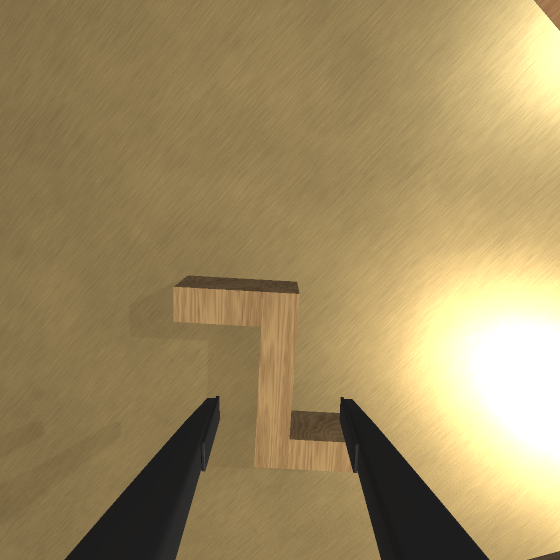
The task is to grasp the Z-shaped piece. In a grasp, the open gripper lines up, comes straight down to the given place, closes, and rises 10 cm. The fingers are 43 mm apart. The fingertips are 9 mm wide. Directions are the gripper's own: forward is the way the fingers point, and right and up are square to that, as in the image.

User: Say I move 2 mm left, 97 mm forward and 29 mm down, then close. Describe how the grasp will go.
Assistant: It's held firmly, and lifts cleanly.

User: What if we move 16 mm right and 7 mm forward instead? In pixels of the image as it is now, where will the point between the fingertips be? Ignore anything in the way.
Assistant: [321, 397]

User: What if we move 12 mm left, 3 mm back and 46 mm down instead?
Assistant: [246, 525]

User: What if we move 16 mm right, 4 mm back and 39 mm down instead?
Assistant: [322, 510]

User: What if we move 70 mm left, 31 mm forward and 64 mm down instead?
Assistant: [131, 495]

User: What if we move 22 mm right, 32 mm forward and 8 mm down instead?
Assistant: [329, 387]

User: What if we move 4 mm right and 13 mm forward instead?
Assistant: [291, 390]
